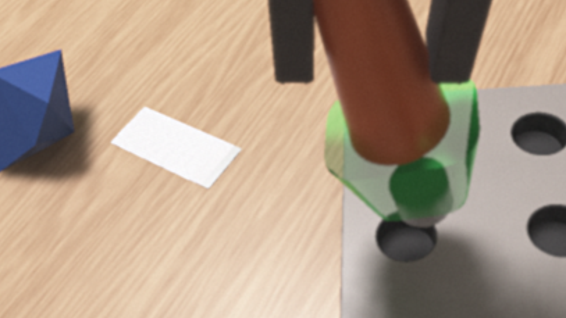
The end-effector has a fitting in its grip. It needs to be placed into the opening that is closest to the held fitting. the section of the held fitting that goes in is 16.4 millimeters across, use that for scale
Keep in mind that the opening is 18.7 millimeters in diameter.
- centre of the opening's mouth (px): (406, 235)
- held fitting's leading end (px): (425, 204)
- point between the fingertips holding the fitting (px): (370, 63)
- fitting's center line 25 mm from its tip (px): (407, 151)
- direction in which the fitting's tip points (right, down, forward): [0.33, 0.47, 0.82]
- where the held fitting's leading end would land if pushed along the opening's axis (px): (423, 237)
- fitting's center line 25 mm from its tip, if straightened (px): (428, 148)
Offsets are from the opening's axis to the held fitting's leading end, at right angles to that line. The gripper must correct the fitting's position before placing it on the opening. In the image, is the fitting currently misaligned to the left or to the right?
To the right
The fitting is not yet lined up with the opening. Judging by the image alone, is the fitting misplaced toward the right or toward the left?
Toward the right
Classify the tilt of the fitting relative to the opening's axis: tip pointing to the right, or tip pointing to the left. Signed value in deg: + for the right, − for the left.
12
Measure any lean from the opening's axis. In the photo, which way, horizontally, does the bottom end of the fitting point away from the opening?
Right
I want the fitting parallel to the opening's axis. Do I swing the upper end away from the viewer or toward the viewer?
away
